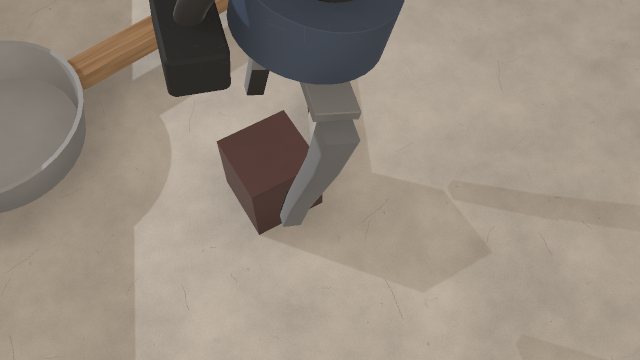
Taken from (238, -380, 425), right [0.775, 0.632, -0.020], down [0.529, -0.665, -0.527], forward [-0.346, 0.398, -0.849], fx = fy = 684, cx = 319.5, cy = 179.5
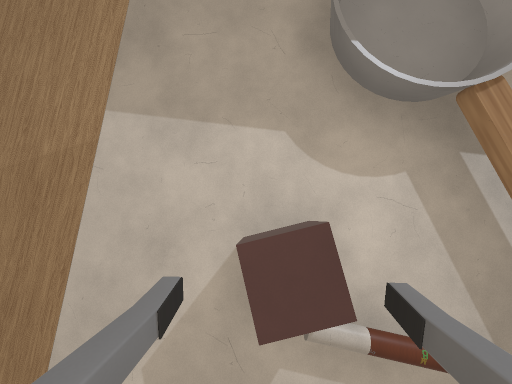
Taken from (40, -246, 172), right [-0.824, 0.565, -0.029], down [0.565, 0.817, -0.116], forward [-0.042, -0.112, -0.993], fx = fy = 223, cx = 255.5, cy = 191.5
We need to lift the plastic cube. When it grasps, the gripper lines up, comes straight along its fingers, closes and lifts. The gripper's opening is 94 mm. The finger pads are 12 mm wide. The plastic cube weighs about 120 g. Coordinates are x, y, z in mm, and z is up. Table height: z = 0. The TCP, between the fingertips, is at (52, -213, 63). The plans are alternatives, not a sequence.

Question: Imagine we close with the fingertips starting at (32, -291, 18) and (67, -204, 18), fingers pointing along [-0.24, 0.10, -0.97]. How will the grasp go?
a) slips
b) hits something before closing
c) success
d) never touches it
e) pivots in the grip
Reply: b

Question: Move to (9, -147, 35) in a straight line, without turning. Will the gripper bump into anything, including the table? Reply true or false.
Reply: true

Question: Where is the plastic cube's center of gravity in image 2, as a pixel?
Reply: (289, 270)

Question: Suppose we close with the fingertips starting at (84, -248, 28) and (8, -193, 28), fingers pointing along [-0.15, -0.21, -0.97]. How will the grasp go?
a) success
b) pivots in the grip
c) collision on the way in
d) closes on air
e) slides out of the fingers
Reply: a

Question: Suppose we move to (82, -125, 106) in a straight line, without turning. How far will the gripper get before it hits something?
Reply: All the way

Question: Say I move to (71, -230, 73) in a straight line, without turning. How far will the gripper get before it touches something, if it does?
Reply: All the way

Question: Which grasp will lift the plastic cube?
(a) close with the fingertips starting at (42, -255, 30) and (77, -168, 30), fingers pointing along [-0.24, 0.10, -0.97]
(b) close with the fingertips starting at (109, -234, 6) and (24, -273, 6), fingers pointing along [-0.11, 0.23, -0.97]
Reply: (a)

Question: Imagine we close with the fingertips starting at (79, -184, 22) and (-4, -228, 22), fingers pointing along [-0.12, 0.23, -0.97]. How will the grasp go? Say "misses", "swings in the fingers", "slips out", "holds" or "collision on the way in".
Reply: holds

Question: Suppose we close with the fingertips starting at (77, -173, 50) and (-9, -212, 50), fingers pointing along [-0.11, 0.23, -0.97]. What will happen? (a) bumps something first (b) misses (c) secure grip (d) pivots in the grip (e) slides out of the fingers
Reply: e
